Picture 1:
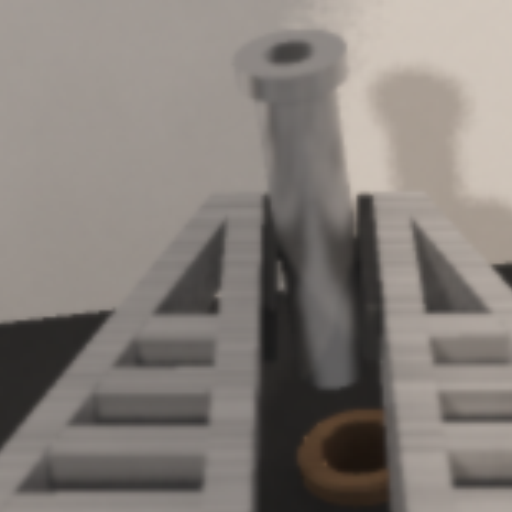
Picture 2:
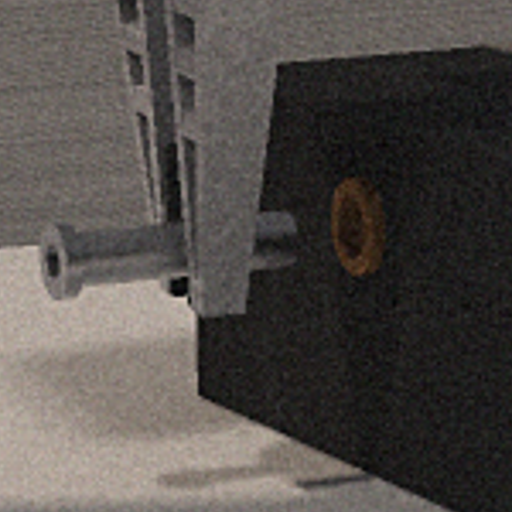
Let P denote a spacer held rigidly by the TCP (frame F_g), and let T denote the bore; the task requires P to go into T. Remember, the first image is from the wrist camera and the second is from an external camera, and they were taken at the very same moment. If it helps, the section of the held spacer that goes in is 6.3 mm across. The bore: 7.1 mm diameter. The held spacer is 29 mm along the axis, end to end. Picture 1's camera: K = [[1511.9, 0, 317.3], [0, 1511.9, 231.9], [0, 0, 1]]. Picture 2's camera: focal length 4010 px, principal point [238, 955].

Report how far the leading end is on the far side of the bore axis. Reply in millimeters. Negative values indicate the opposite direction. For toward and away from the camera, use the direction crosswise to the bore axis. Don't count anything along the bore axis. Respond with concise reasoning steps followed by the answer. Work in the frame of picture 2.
Picture 2: leading end at [287, 238], bore at [349, 226]
Picture 1: leading end at [334, 365], bore at [362, 446]
Let g be the gap along the axis, d the offset away from picture 2's camera, and s the offset downward in picture 2
s ≈ 0.6 mm
In picture 2 it looks 7.3 mm out along the axis: 0.91 g + 0.42 d = 7.3
In picture 1 it looks -1.4 mm across the axis (right is positive): 0.99 d - 0.15 s = -1.4
Solving: g = 8.6 mm, d = -1.3 mm
Final answer: -1.3
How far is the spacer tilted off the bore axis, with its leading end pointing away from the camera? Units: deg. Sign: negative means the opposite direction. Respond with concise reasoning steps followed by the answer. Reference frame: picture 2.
If it were straight, the spacer would be seen about 66° from end-on
It's seen about 66° from end-on
Its rear end leans 66 - 66 = 0°
Final answer: 0
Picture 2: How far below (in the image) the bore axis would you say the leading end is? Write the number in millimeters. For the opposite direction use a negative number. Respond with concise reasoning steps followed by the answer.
Leading end at [287, 238], bore at [349, 226]
Gap along the axis ≈ 8.6 mm
Pushed straight in, it lands at [355, 231]
Its miss has a component of 5.0 px down in the image
Scale that way ≈ 8.77 px/mm
Offset = 5.0 / 8.77 = 0.6 mm
Final answer: +0.6
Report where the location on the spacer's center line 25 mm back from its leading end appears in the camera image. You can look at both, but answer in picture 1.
[296, 99]
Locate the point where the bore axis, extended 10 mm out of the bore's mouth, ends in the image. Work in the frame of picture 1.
[349, 352]
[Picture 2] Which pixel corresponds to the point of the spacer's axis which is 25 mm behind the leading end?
[84, 258]
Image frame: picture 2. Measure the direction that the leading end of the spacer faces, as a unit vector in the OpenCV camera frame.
[0.91, -0.16, 0.37]
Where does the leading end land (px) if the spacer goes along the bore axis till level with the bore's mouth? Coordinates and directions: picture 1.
[346, 445]
